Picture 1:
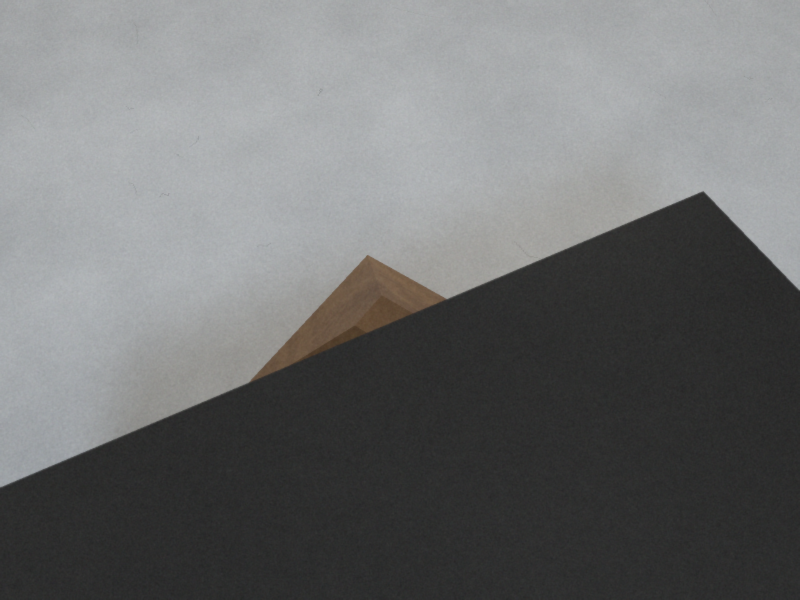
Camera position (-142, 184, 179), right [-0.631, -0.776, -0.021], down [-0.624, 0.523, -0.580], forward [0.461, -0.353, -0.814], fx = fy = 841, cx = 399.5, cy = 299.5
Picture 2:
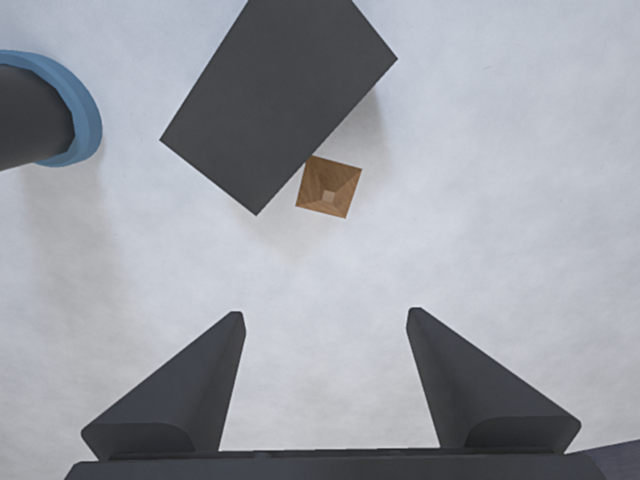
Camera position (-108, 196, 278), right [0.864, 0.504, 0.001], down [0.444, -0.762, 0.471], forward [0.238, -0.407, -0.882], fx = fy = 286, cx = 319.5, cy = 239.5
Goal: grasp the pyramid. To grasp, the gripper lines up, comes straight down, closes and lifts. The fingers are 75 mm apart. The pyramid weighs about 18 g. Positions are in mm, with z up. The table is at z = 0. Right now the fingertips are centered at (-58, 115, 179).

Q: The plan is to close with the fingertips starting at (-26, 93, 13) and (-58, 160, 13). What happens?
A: It slips out of the fingers as they lift.
